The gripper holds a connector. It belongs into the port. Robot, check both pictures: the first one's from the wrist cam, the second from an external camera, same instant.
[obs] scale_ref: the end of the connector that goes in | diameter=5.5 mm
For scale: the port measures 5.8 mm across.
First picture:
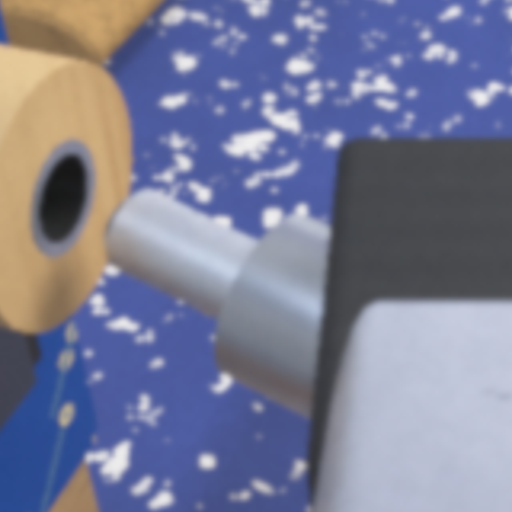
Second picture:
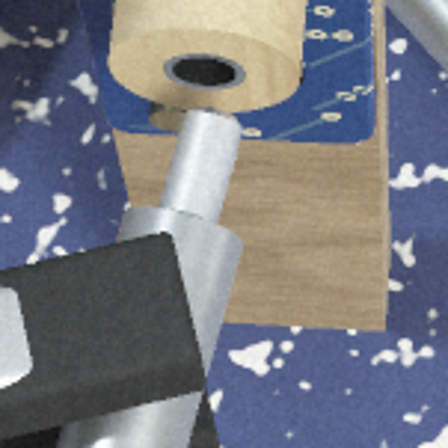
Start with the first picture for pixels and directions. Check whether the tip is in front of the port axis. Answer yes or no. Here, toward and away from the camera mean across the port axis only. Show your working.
The first picture: tip at (123, 223), port at (63, 198)
The second picture: tip at (216, 114), port at (204, 71)
Let g be the gap along the axis, d the offset away from the first picture's camera, and s the offset downward in the first picture
s ≈ 0.8 mm
In the first picture it looks 3.9 mm out along the axis: 0.88 g + 0.48 d = 3.9
In the second picture it looks 1.4 mm across the axis (right is positive): 0.79 d - 0.61 s = 1.4
Solving: g = 3.1 mm, d = 2.4 mm
Answer: no
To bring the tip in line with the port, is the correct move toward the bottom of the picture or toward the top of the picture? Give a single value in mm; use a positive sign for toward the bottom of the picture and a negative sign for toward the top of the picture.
-0.8
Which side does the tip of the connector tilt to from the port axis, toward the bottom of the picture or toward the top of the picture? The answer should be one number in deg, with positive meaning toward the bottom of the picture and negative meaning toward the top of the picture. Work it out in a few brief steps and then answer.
Tip at (123, 223)
10 mm back along its center line: (253, 288)
If it were straight, that would be at (267, 255)
The difference has a component of 34.7 px toward the bottom of the picture
At about 16.16 px/mm, that's 34.7 / 16.16 = 2.1 mm
Its back end leans asin(2.1 / 10) = 12° that way, so its tip points toward the top of the picture
Answer: -12
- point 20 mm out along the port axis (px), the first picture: (362, 264)
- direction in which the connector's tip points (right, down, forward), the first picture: [-0.87, -0.40, 0.29]
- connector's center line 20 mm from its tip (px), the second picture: (156, 324)
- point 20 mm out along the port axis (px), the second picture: (183, 278)
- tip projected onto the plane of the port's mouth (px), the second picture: (219, 82)
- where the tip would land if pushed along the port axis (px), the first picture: (79, 214)
